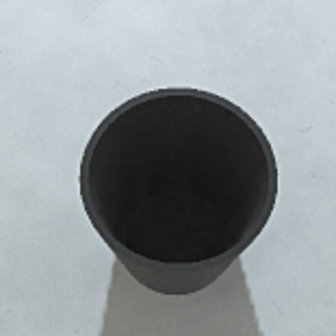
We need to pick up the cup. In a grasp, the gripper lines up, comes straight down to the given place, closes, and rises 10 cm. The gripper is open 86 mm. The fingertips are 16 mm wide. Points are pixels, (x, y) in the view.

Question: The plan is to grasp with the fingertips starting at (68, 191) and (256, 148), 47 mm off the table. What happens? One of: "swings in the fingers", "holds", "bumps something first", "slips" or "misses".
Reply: holds
